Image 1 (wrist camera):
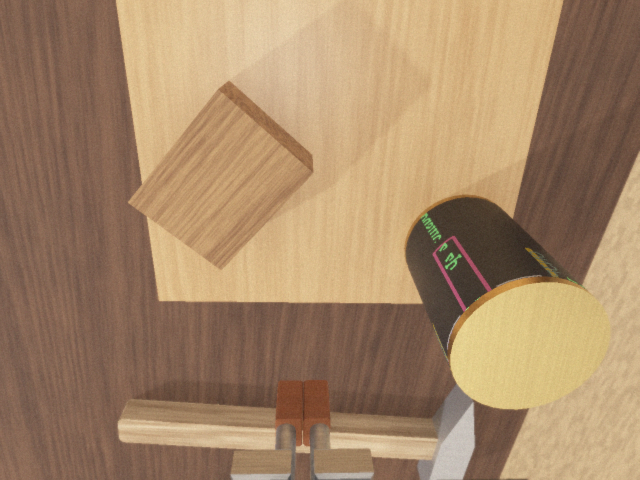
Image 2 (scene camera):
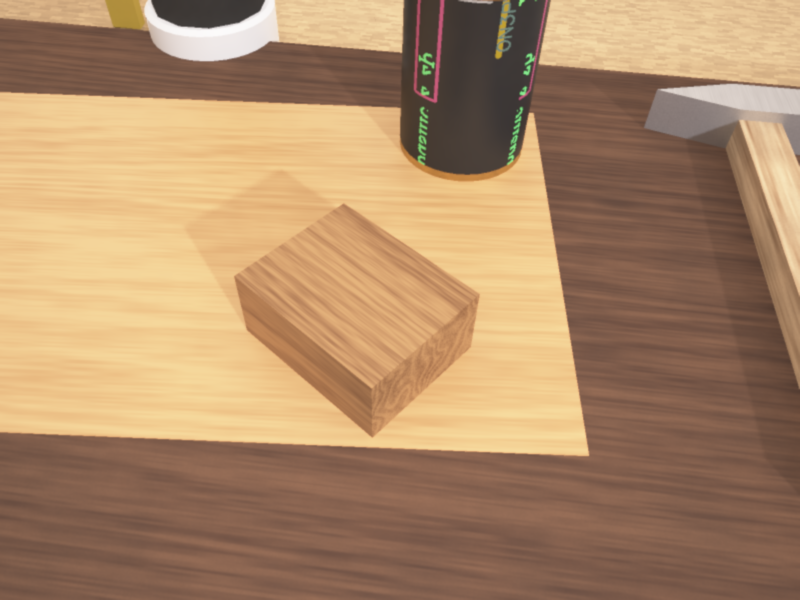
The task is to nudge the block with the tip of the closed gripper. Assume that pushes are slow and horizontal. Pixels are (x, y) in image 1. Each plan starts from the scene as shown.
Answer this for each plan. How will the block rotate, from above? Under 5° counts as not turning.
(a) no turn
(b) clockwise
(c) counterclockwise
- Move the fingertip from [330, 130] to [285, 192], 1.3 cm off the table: b
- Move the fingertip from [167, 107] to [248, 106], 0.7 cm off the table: b
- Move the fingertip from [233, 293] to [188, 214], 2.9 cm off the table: b
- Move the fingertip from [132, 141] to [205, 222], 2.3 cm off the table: c
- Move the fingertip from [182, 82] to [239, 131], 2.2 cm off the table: b
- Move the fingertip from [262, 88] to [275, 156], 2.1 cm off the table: b
